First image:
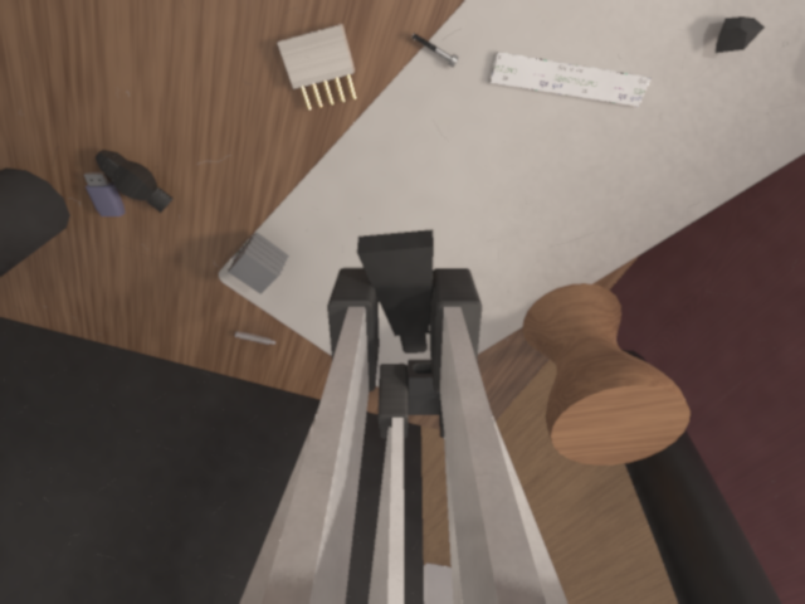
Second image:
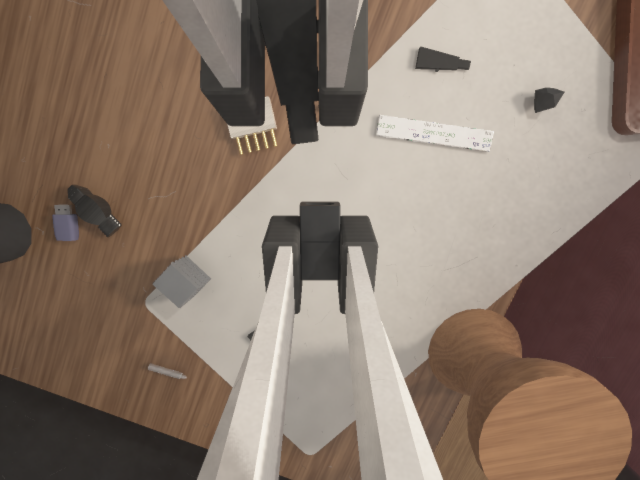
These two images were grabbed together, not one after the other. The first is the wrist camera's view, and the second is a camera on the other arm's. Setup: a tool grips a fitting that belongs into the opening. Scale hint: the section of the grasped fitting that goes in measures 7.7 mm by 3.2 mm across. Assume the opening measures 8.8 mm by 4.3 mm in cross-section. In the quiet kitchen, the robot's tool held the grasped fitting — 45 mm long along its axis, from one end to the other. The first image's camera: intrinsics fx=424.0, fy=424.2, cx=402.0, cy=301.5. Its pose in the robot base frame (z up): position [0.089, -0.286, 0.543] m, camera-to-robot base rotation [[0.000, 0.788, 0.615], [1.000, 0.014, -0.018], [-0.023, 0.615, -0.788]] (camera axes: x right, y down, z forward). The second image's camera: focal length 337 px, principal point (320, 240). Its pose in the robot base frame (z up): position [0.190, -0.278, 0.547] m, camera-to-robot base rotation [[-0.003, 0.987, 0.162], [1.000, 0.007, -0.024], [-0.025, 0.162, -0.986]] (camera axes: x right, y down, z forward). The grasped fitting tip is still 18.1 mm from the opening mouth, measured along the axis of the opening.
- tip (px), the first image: (415, 349)
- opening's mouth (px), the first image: (425, 368)
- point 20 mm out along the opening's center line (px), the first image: (428, 329)
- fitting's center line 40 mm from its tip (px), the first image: (398, 257)
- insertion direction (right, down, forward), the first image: [0.00, 0.72, 0.70]
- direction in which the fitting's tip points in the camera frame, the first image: [0.12, 0.61, 0.79]
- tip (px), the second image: (305, 142)
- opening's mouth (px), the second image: (319, 203)
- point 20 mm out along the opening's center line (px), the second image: (319, 135)
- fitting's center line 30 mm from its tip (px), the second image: (288, 14)
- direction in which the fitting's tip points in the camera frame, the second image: [0.12, 0.91, 0.40]
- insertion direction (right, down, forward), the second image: [0.00, 0.96, 0.27]
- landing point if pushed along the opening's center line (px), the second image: (305, 207)
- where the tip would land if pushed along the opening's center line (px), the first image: (414, 384)
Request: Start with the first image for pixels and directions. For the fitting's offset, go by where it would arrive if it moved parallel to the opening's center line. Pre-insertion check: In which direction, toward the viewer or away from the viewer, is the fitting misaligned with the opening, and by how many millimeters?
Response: Toward the viewer, 6.6 mm
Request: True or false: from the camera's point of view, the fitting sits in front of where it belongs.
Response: True
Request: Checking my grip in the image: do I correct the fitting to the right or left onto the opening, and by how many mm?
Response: Right, 3.7 mm
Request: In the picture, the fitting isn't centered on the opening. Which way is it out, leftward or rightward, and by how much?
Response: Leftward, 3.7 mm
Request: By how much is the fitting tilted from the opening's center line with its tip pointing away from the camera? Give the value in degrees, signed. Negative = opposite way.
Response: 8.5
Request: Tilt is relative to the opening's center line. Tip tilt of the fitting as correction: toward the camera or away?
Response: As correction, the tip should be tilted 8.5° toward the camera.
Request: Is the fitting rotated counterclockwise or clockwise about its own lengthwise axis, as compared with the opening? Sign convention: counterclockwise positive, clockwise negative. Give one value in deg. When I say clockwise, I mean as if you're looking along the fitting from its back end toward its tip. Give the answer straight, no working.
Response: -0.4
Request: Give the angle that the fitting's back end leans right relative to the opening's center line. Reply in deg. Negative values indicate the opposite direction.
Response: -6.2
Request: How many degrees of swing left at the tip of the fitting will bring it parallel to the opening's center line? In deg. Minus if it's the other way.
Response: 6.2
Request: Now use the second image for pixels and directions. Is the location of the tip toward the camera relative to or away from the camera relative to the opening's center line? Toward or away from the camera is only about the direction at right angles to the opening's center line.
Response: toward
